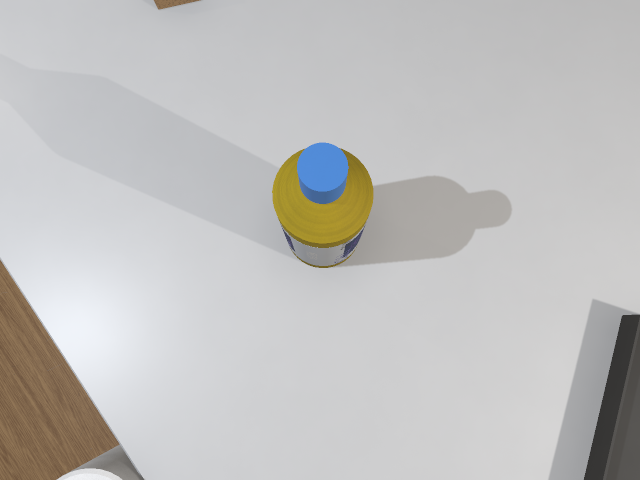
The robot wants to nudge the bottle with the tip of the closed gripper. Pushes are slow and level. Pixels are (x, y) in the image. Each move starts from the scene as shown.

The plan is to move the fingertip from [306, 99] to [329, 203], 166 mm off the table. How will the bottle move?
It starts to tip over.

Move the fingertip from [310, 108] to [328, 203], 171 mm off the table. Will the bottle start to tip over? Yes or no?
Yes
